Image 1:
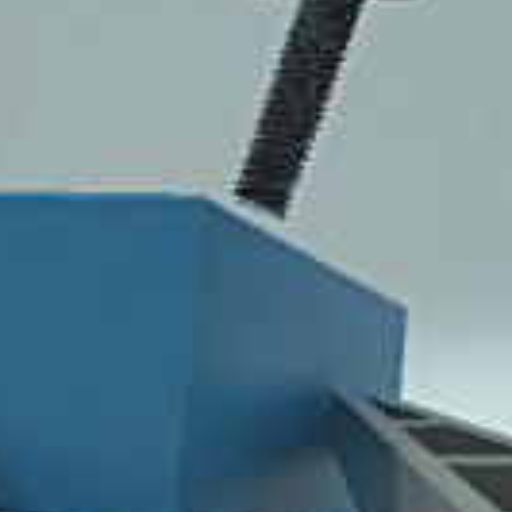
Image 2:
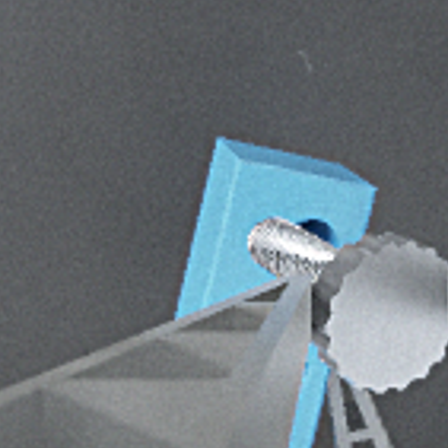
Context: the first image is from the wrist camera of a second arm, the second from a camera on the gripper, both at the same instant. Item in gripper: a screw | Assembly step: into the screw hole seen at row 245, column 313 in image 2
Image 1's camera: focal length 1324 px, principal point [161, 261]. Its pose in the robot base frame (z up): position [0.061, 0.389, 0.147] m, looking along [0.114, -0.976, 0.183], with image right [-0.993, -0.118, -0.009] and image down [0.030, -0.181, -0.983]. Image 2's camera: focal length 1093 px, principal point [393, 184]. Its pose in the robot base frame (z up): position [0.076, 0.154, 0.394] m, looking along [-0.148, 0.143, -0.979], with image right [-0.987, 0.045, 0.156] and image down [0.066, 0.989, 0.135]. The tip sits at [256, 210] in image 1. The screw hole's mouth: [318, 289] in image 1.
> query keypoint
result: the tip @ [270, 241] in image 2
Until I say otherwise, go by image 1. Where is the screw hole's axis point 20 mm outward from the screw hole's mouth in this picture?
[329, 155]
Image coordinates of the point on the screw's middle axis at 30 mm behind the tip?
[323, 25]
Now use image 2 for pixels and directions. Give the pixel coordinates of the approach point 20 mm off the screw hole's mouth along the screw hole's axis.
[335, 269]
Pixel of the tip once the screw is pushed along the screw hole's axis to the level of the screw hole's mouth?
[261, 228]
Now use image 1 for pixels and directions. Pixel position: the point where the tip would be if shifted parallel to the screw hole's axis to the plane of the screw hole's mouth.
[249, 286]
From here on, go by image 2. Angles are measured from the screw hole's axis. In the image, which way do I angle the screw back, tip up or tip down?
Tip down
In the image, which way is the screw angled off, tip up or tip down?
Tip up
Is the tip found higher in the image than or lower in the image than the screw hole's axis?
higher
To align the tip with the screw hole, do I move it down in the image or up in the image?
down
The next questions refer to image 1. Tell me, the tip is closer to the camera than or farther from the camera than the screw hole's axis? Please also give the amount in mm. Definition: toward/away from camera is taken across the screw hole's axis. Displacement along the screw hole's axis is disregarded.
farther, 4.8 mm
